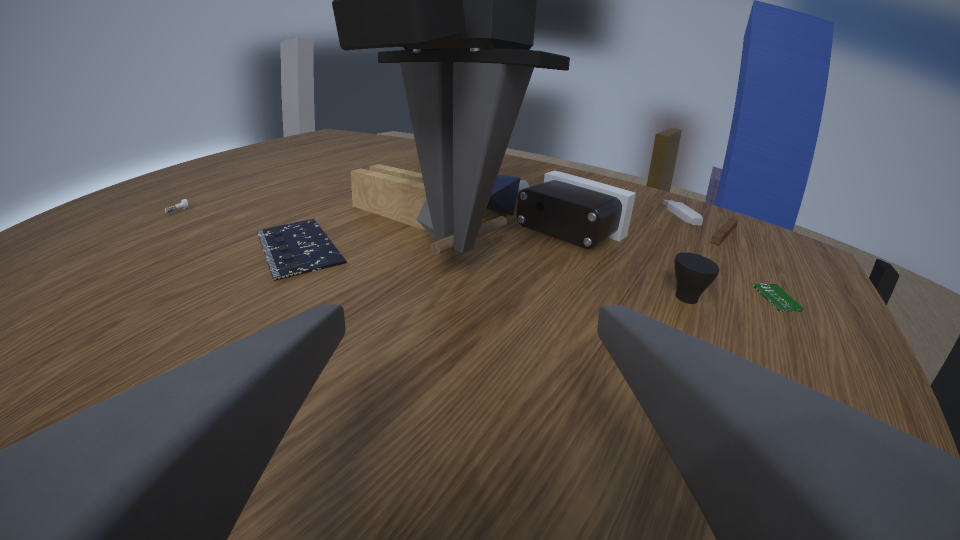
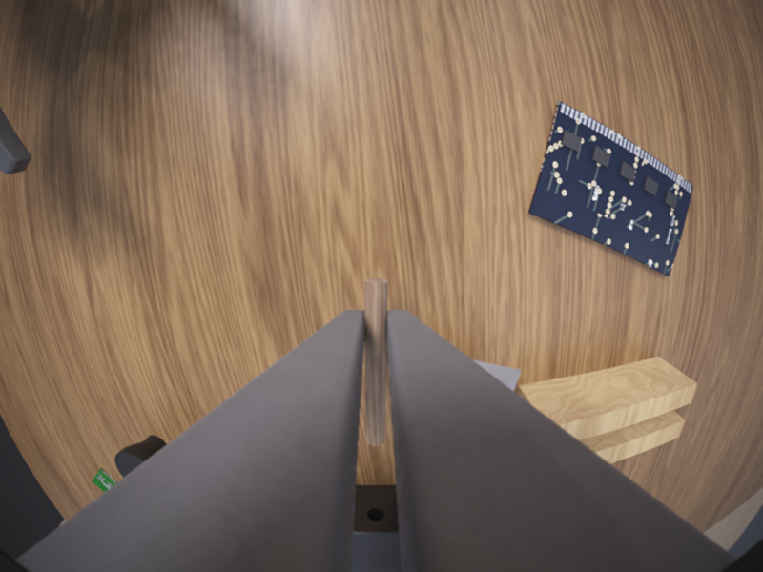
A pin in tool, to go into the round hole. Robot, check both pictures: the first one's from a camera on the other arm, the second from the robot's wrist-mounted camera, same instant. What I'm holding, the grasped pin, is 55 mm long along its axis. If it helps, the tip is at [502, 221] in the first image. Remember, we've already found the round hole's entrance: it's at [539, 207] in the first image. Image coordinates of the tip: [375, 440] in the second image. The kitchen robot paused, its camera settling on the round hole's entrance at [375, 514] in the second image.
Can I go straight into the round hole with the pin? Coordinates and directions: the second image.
Yes. It's lined up and straight, so push it straight in.
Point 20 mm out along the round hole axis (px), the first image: [523, 213]
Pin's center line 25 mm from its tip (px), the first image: [474, 232]
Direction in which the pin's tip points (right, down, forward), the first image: [0.64, -0.34, 0.69]
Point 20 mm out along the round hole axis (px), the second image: [375, 482]
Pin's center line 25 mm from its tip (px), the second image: [375, 376]
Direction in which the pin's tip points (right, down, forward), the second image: [-0.01, 0.97, 0.25]
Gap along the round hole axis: 41.8 mm
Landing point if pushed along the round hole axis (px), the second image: [375, 514]
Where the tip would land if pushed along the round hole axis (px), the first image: [540, 206]
